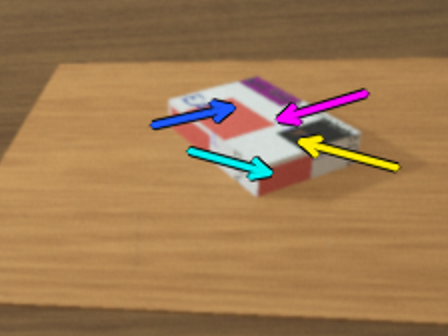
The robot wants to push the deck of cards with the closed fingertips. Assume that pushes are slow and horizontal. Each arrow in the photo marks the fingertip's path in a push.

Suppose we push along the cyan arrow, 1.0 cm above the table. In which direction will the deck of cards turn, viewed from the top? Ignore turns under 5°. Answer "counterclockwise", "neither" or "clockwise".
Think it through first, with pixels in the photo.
The push goes from (190, 151) to (268, 172).
In the photo, it goes mostly right.
The center of mass is at (257, 129).
The push's line passes below the center of mass.
Pushing right, below the center of mass, turns it counterclockwise.
Answer: counterclockwise
